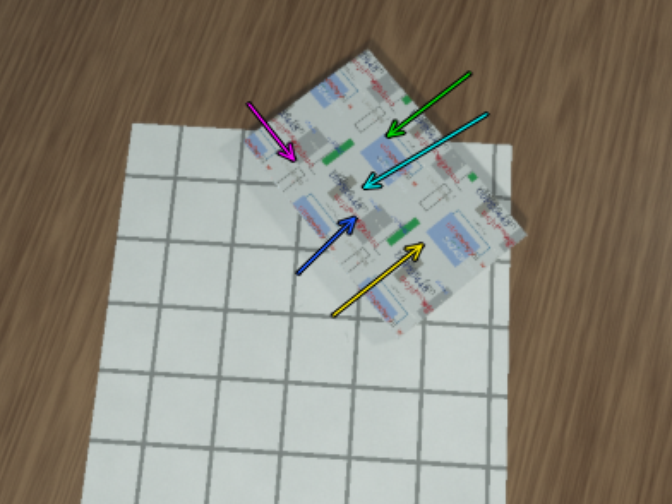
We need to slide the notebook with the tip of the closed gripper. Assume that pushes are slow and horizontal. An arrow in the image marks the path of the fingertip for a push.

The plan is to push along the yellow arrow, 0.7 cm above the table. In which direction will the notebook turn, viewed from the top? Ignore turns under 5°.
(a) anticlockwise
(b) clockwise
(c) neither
a
